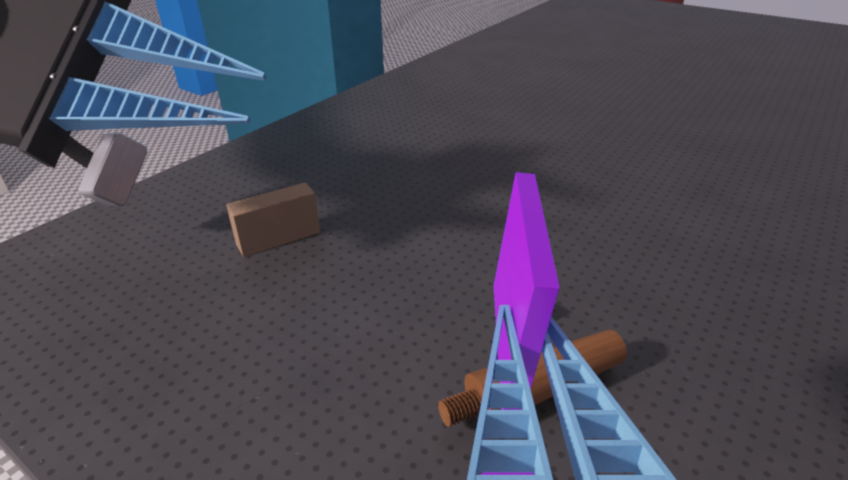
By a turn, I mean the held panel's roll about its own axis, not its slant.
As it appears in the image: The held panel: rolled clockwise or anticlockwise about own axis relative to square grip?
Clockwise

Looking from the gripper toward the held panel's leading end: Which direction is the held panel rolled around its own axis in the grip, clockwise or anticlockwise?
Clockwise

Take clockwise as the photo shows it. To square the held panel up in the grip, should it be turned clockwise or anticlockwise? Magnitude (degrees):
Anticlockwise, 5 degrees
